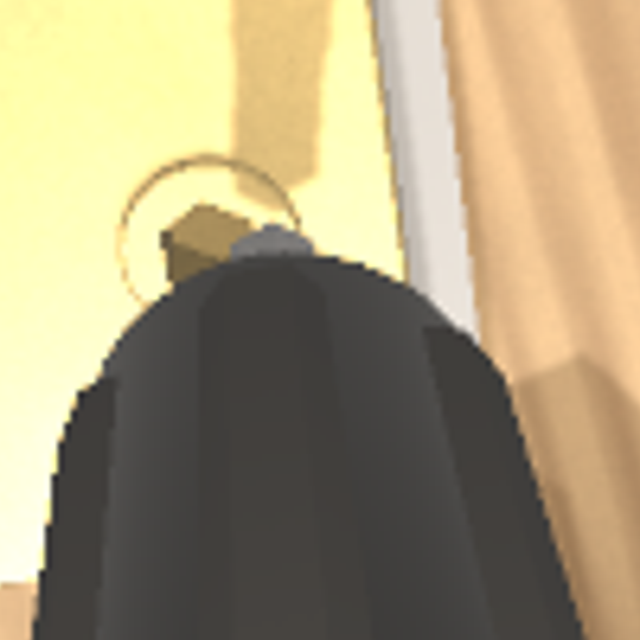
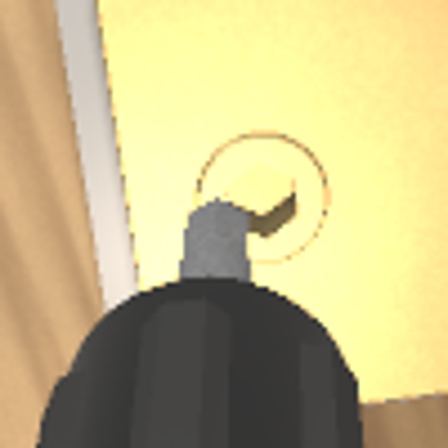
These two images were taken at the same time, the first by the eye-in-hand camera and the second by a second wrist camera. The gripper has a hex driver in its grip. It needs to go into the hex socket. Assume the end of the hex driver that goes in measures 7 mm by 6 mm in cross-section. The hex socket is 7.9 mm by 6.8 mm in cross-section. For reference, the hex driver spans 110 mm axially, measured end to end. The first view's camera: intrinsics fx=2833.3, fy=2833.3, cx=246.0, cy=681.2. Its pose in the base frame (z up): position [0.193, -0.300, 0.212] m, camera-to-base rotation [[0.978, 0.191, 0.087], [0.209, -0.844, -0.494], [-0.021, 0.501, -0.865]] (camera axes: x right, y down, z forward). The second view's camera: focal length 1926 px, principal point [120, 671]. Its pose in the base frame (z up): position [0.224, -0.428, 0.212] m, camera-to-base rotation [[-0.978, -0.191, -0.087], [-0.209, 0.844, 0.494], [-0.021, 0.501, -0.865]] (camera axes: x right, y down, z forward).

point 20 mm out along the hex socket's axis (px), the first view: [200, 364]
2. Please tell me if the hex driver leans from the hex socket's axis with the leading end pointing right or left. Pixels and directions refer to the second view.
right
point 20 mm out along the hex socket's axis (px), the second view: [271, 264]
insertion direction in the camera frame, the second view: [0.02, -0.50, 0.87]
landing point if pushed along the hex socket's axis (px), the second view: [215, 212]
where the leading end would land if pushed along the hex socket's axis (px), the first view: [274, 237]
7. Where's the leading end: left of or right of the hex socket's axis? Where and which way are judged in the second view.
left
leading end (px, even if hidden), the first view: [273, 266]
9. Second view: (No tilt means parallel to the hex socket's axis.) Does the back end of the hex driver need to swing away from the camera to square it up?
No
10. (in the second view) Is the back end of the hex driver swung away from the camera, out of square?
Yes
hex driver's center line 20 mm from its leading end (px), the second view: [213, 317]
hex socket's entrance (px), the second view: [262, 201]
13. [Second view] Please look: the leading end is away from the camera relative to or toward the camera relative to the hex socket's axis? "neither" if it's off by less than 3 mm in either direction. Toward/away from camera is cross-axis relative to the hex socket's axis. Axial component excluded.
neither
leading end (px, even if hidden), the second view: [217, 229]
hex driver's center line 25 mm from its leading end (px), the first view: [283, 381]
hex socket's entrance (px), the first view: [210, 251]
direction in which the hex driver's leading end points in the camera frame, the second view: [0.06, -0.58, 0.81]
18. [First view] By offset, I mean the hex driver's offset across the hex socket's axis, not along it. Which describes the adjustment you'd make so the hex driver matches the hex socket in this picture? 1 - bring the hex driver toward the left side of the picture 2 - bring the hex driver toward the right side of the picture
1
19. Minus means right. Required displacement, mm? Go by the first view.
4.5 mm
